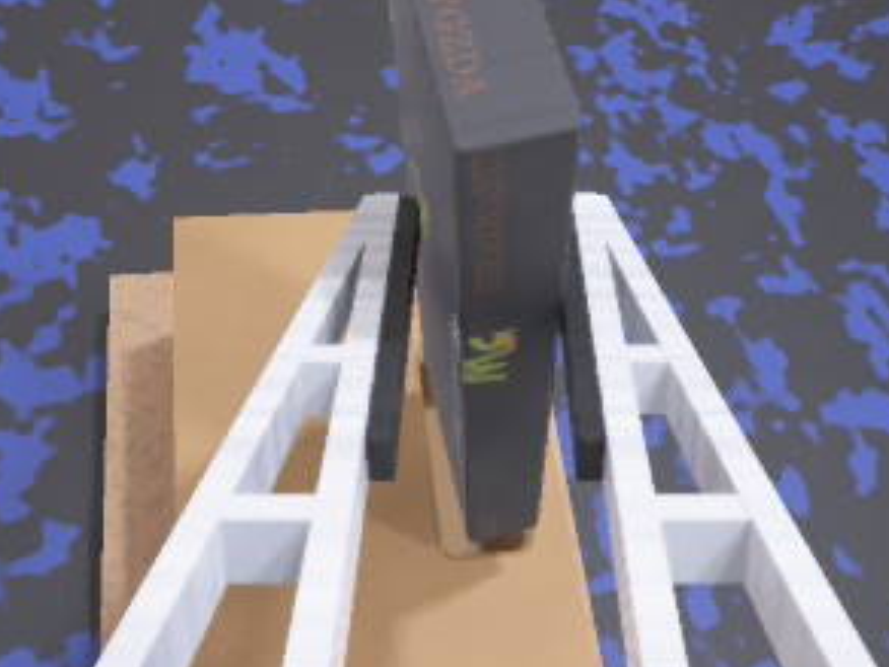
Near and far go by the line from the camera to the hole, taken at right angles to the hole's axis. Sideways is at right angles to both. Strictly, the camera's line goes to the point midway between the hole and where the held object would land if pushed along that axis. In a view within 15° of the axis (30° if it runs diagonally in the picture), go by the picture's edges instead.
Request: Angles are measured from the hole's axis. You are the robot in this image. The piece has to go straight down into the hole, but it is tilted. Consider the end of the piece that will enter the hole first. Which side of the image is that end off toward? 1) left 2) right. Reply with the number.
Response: 2
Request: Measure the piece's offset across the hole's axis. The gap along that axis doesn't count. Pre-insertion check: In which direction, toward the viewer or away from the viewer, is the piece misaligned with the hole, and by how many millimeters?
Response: Toward the viewer, 4 mm
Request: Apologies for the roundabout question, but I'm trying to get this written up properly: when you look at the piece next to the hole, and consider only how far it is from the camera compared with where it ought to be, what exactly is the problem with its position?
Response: It's too close to the camera
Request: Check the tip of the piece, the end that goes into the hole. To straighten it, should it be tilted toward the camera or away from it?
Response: Toward the camera
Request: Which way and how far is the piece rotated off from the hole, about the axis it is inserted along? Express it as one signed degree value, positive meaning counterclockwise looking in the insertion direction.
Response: +5.5°
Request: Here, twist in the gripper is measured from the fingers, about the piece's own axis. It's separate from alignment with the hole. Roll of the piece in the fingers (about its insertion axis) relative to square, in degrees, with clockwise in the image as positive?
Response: -14.2°
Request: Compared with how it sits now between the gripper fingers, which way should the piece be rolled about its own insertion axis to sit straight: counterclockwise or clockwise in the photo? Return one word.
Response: clockwise
